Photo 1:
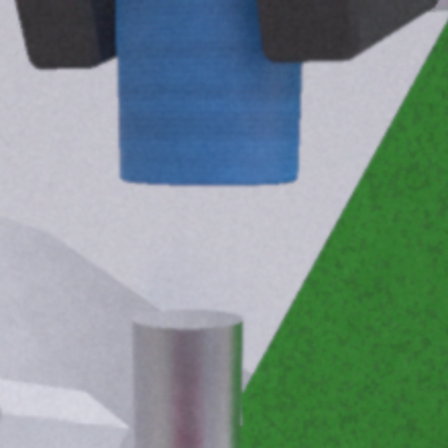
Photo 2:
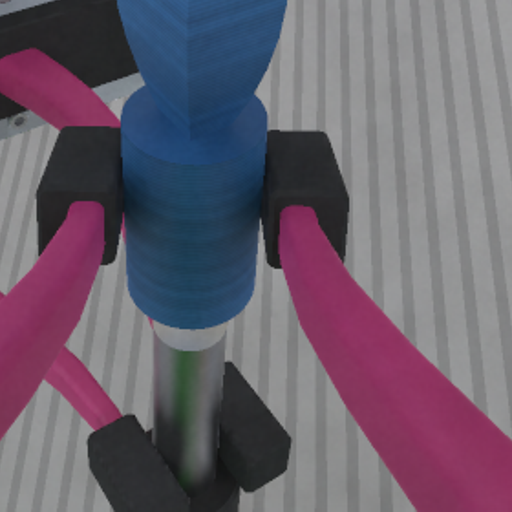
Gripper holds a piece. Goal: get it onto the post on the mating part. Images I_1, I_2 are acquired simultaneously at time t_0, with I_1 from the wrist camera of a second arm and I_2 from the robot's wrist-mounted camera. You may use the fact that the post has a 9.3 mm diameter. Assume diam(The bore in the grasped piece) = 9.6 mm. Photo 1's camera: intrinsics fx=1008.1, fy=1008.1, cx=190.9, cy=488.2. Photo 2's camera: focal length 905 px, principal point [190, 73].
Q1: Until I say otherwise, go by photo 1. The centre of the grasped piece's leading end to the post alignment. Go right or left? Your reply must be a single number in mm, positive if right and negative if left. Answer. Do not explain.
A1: -1.7
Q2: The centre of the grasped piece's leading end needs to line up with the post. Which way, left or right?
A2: left
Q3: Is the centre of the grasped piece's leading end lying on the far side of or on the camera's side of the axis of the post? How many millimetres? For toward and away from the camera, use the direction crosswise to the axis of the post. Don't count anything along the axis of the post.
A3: far side, 2.4 mm
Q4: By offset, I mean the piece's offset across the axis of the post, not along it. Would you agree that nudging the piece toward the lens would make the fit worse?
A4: No
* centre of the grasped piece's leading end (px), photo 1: [208, 181]
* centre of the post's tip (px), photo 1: [187, 318]
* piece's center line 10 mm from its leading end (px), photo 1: [209, 47]
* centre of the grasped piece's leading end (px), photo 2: [190, 279]
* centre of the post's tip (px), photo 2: [190, 320]
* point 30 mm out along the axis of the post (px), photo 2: [196, 134]
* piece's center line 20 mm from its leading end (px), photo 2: [193, 145]
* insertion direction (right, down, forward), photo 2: [-0.02, 0.81, 0.59]
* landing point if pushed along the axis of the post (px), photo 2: [188, 339]
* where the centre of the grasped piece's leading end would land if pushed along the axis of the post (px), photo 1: [207, 313]
